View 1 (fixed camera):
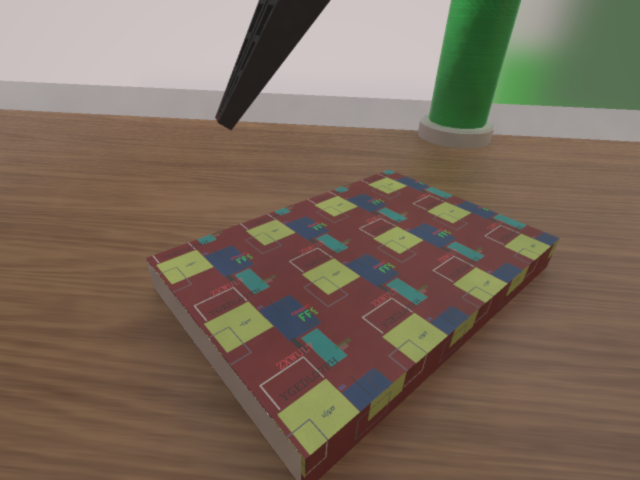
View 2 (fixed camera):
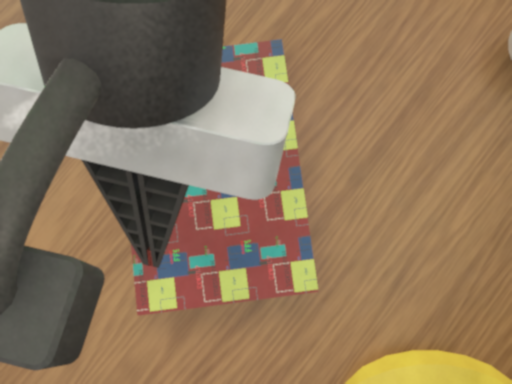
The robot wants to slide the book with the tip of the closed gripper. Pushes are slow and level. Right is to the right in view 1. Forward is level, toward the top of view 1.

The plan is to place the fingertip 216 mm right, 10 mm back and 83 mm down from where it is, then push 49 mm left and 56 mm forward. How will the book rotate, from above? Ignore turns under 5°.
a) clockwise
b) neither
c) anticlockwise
c
